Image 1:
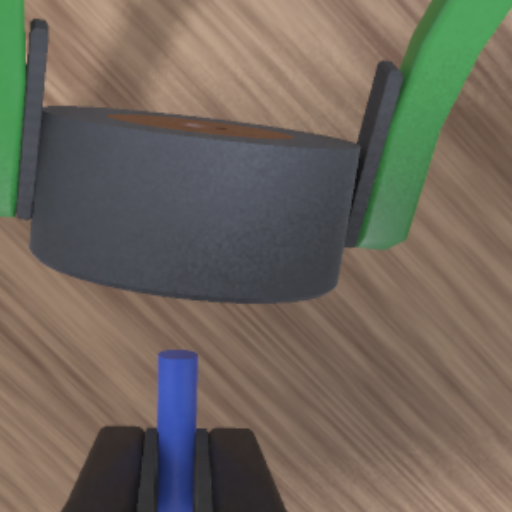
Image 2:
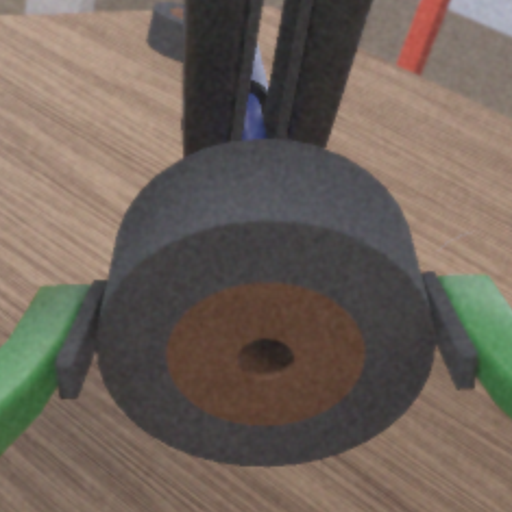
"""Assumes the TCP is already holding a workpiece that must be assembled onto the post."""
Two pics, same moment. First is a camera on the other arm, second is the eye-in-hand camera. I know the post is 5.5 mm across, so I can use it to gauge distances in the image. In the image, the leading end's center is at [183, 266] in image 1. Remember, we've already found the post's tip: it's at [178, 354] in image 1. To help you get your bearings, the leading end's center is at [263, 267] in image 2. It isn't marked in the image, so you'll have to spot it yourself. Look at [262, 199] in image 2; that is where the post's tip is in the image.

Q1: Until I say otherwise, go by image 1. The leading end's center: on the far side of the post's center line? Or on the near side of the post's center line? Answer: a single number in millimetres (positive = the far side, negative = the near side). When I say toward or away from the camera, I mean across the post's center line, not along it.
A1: 3.9

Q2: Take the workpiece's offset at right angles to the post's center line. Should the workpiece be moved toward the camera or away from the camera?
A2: toward the camera

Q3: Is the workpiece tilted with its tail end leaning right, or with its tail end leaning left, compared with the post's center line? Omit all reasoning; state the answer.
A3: right

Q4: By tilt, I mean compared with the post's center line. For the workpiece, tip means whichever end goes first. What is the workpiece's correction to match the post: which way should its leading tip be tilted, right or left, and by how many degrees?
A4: Right, 5.7 degrees
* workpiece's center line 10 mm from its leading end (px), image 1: [191, 193]
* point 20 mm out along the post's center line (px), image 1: [180, 207]
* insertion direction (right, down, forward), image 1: [-0.01, 0.95, 0.30]
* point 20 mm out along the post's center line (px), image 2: [278, 285]
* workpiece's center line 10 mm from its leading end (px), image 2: [264, 313]
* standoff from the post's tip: 11.5 mm
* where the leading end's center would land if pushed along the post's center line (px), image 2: [255, 220]
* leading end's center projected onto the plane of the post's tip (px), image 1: [181, 347]
